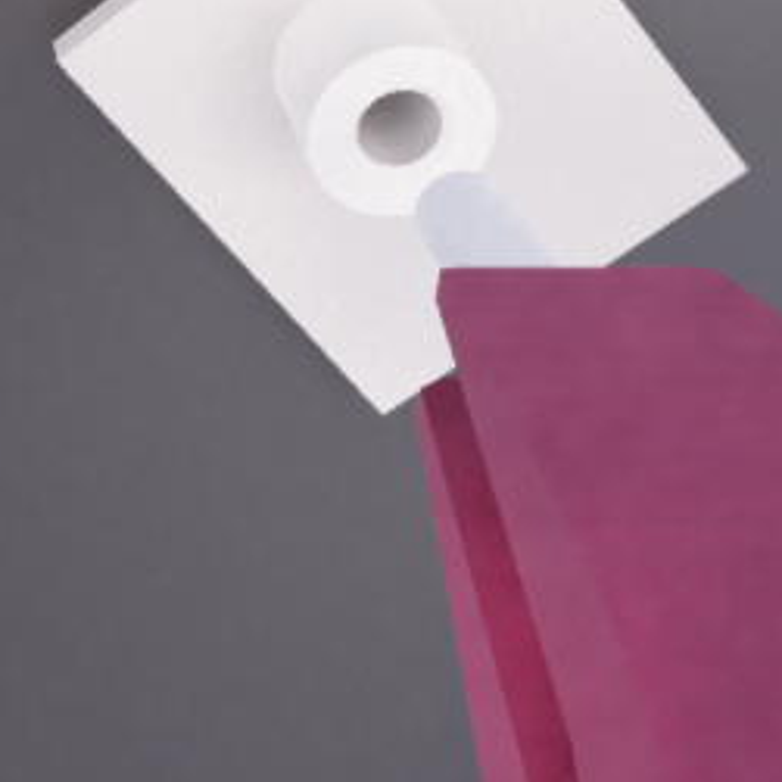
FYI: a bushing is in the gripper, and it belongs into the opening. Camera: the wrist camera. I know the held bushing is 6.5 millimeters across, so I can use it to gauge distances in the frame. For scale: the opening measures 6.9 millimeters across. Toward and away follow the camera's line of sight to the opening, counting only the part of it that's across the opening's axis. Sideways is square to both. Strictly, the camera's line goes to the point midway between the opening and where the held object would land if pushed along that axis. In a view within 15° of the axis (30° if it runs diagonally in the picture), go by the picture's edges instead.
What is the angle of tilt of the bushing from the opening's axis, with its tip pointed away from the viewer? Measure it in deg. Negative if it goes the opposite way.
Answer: +2.2
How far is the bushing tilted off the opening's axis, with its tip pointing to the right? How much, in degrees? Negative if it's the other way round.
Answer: -1.7
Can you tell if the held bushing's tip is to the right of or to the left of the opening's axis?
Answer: Right
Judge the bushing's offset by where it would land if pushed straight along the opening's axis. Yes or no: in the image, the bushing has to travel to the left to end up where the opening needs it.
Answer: Yes
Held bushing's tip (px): [458, 210]
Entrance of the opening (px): [401, 132]
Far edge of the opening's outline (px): [420, 164]
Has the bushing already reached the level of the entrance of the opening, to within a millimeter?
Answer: No
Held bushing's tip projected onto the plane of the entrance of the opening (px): [406, 124]
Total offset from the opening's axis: 1 mm
